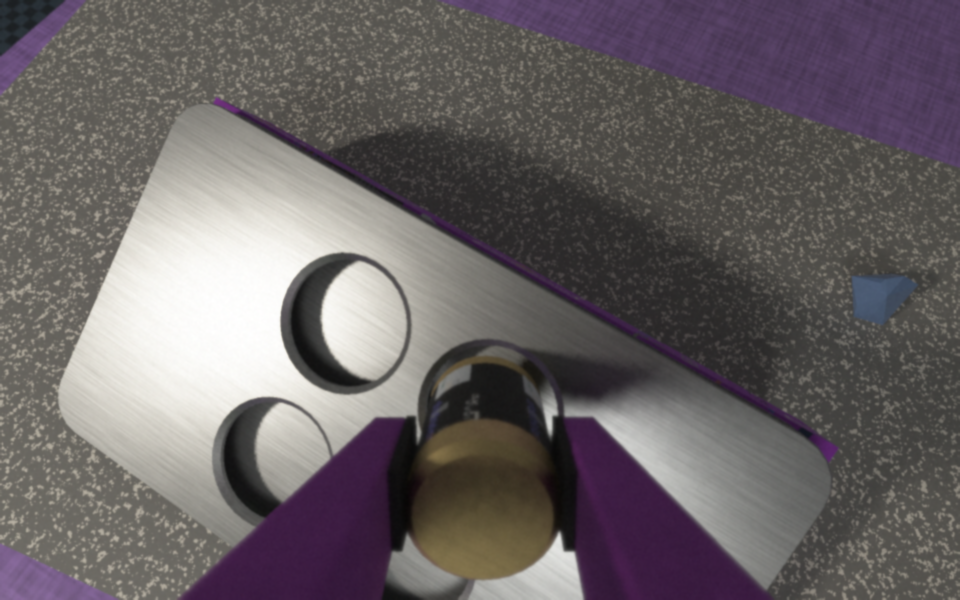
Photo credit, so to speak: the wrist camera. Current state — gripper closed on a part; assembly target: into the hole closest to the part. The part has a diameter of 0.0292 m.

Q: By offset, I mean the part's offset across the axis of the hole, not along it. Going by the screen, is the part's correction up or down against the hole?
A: The correction is down on the screen.
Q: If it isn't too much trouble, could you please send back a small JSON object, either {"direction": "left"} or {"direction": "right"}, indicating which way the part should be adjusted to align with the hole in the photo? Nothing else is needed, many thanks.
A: {"direction": "left"}
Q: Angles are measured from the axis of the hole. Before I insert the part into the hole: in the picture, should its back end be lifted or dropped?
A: Lifted
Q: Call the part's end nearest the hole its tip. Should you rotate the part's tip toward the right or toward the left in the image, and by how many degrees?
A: Toward the right, 11°
